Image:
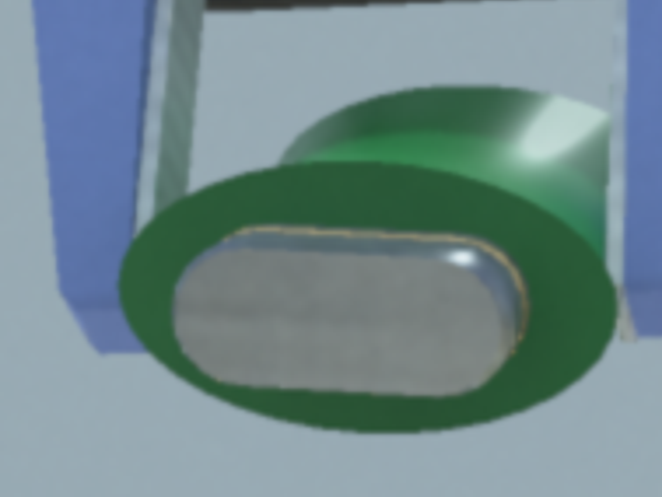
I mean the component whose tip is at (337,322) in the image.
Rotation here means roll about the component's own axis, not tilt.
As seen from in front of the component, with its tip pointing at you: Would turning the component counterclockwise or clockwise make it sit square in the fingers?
counterclockwise
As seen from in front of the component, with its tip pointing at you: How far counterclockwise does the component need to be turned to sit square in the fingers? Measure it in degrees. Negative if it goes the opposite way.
5
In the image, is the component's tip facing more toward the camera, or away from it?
toward
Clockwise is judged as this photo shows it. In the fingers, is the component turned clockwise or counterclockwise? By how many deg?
5° clockwise
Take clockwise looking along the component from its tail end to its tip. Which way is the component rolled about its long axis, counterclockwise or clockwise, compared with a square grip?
counterclockwise
